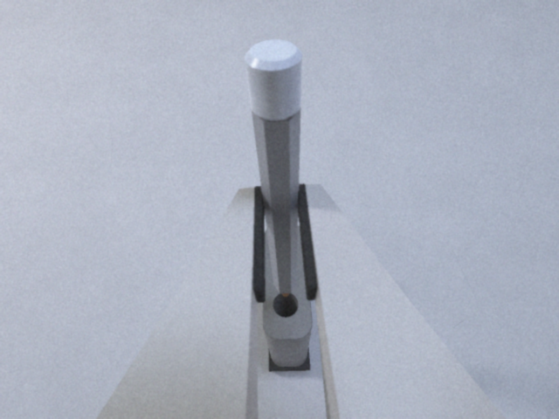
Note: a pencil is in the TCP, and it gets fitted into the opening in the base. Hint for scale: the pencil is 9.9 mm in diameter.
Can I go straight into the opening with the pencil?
Yes. It's lined up and straight, so guide it straight in.
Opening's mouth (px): (285, 304)
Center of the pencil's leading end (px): (285, 296)
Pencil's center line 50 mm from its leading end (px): (282, 242)
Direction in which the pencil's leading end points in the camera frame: [0.04, 0.62, 0.79]
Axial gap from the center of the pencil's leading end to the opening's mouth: 13 mm
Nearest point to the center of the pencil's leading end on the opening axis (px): (285, 294)
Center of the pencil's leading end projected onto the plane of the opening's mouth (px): (286, 305)
